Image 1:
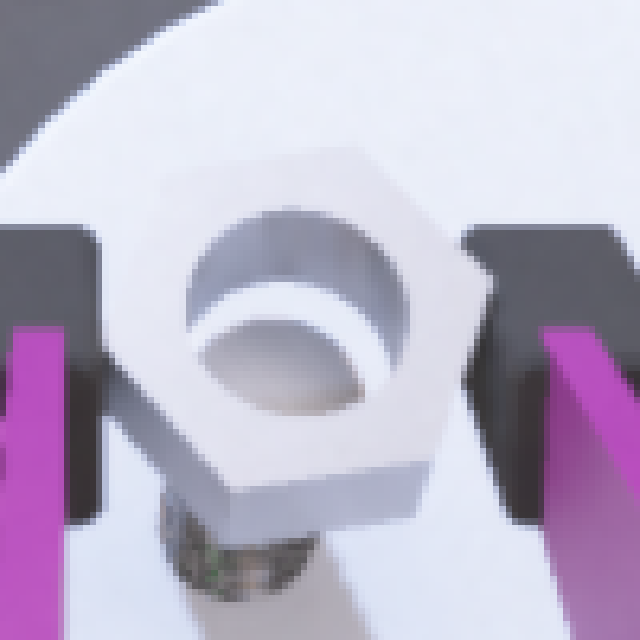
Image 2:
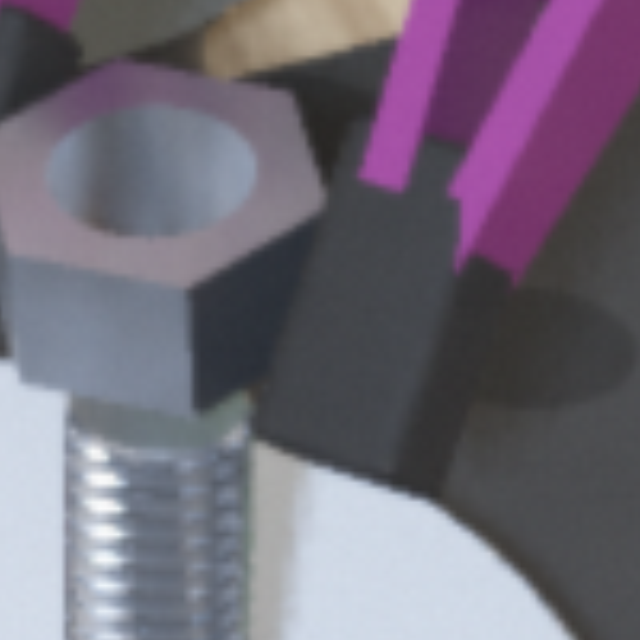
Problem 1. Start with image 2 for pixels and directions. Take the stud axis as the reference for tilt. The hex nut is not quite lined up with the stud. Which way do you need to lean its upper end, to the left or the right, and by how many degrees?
To the right, 3°

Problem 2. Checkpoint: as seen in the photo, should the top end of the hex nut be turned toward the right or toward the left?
right

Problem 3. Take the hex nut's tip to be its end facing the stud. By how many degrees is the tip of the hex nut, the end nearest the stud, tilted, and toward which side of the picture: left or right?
3° to the right

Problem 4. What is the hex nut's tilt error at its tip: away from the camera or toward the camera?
The tip is off by 7° away from the camera.

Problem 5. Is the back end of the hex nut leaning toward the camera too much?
Yes

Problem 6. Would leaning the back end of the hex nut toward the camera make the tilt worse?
Yes
